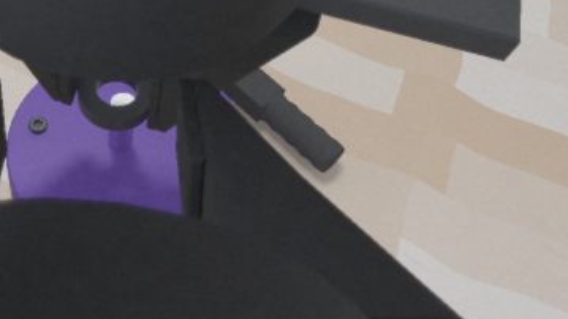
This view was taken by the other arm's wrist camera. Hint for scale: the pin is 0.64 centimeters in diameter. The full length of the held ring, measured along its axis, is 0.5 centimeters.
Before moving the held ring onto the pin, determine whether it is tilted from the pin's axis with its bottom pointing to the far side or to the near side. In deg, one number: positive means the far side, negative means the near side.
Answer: 1
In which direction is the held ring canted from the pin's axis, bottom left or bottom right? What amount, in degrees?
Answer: 0°
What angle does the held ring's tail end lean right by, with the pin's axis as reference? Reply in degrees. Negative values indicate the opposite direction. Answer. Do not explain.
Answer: 0
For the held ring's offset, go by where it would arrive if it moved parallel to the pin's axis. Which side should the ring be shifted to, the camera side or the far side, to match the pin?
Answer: The far side, 5.4 mm.
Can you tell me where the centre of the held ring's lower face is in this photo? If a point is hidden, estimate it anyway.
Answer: [116, 98]
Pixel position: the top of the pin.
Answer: [123, 103]
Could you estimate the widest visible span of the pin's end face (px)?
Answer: 26
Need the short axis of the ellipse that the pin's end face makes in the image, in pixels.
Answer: 21
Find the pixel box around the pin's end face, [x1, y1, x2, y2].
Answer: [110, 93, 136, 114]
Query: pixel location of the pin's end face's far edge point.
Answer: [124, 93]
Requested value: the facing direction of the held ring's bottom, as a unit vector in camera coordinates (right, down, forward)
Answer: [-0.06, 0.61, 0.79]
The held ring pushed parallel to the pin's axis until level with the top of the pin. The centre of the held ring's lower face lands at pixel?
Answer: [114, 121]
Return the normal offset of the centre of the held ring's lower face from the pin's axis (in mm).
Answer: 5.7
